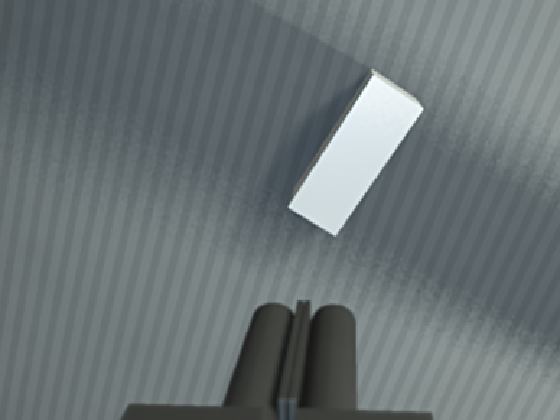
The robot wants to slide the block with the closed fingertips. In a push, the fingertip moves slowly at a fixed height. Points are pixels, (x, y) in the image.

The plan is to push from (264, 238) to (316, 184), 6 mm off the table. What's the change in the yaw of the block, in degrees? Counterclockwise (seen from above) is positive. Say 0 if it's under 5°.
0
